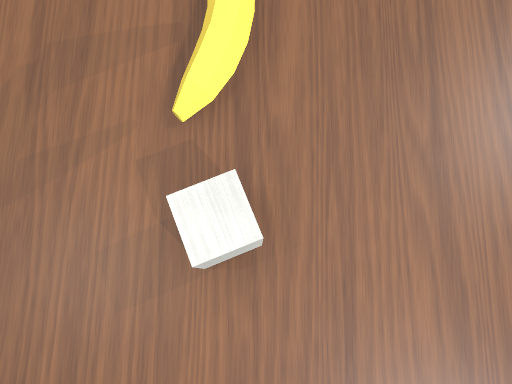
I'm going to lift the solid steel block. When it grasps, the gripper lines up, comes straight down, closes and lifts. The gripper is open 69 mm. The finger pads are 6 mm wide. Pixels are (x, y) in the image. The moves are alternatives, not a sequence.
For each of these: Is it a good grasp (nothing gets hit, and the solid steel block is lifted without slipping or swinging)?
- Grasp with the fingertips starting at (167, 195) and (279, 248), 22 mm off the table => Yes
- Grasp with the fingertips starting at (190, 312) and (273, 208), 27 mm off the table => No
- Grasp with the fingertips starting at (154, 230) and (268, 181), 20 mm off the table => Yes
